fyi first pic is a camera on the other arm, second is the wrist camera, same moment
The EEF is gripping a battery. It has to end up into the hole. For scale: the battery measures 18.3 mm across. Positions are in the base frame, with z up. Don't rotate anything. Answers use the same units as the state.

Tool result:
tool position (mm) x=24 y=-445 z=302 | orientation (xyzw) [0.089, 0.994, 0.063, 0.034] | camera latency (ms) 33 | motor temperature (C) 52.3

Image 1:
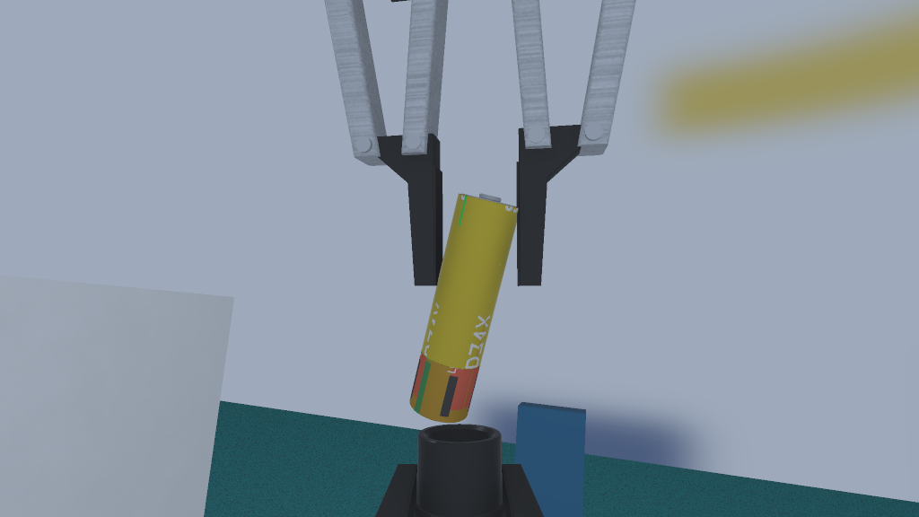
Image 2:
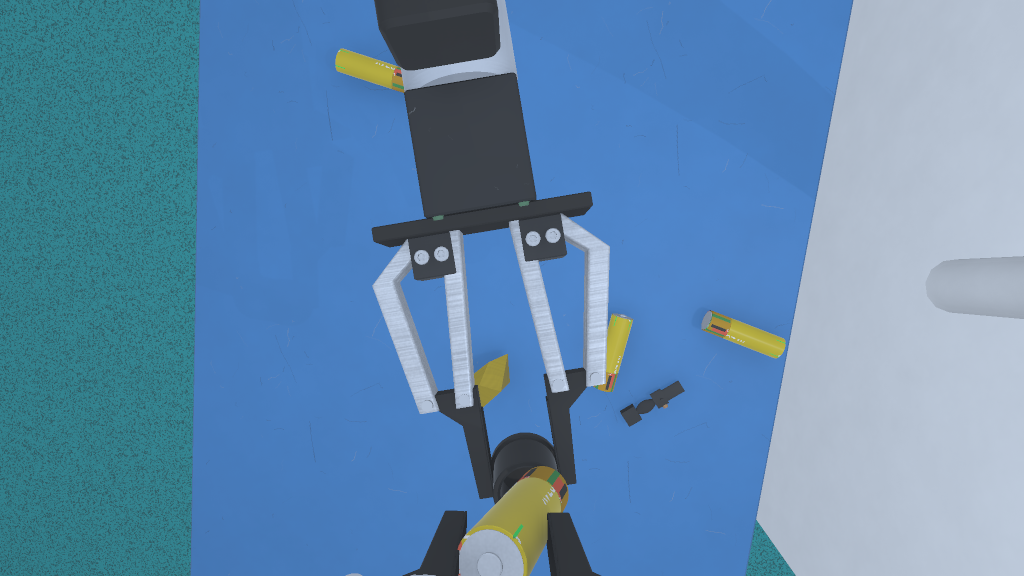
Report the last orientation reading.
[0.089, 0.994, 0.063, 0.034]

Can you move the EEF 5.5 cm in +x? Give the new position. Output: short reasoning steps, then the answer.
Now at x=24 y=-445 z=302
Move by x=55 y=0 z=0
x: 24 + 55 = 79
y: -445 + 0 = -445
z: 302 + 0 = 302
So: x=79 y=-445 z=302
